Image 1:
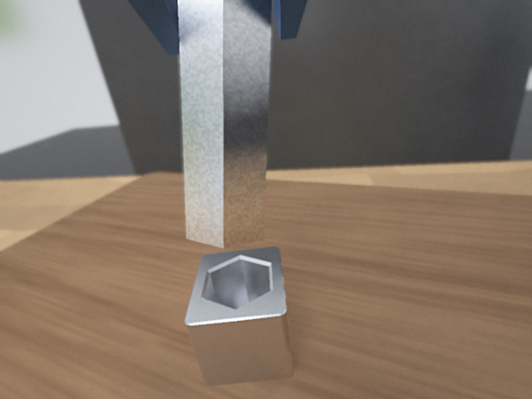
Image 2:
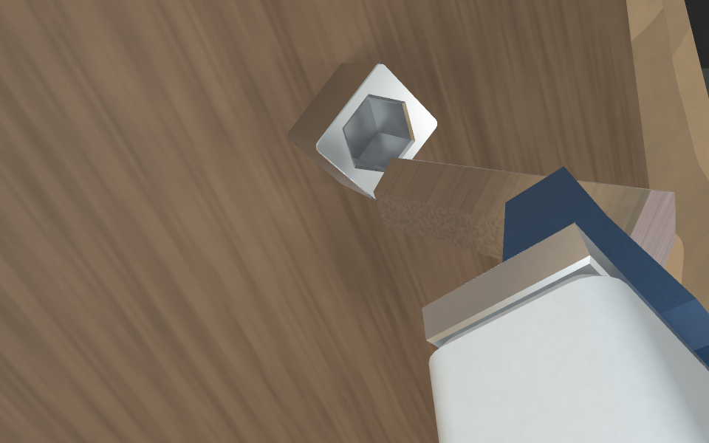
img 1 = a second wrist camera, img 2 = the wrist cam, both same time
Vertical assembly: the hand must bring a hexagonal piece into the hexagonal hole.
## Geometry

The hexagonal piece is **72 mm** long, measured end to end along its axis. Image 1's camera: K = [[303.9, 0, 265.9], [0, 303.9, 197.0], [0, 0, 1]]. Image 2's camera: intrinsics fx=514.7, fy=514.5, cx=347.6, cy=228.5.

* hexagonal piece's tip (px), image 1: [227, 231]
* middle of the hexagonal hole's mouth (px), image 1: [237, 279]
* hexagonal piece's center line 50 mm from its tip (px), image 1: [227, 42]
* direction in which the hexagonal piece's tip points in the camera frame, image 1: [-0.03, 0.97, 0.25]
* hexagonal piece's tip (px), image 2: [402, 192]
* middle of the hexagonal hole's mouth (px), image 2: [380, 134]
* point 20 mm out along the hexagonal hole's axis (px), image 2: [408, 141]
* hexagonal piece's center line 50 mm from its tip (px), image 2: [551, 222]
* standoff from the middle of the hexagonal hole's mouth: 31.5 mm
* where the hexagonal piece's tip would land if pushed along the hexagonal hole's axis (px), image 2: [359, 174]
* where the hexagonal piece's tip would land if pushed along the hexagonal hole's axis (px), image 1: [243, 310]
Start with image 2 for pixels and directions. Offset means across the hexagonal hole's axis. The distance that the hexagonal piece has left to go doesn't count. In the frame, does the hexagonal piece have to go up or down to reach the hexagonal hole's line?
It has to go up in the frame.
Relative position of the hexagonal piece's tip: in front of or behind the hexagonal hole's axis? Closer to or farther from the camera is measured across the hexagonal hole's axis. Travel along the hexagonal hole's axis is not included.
in front
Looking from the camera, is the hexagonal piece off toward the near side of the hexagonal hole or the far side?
Near side
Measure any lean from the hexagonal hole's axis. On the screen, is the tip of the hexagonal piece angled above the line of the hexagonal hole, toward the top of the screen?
No
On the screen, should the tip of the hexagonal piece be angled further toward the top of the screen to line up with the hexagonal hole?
Yes
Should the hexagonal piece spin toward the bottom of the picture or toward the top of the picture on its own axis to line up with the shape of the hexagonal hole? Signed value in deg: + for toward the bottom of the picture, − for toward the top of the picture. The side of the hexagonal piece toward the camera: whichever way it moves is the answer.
-1
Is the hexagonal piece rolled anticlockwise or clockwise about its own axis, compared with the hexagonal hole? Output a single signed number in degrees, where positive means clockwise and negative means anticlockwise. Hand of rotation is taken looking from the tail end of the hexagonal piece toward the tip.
-1
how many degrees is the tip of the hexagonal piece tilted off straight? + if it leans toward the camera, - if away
+13°
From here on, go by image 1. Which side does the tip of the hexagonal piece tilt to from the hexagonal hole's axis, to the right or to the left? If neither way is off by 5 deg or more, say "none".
left
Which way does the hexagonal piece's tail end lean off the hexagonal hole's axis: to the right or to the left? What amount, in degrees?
right, 11 deg
